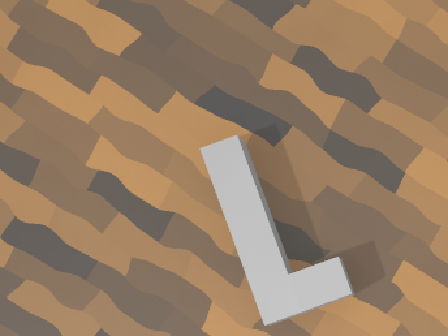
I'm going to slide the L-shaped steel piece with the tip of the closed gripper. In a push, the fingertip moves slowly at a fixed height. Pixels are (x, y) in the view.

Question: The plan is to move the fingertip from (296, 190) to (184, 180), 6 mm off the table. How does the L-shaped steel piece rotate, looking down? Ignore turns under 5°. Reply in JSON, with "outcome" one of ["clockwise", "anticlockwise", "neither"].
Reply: {"outcome": "anticlockwise"}
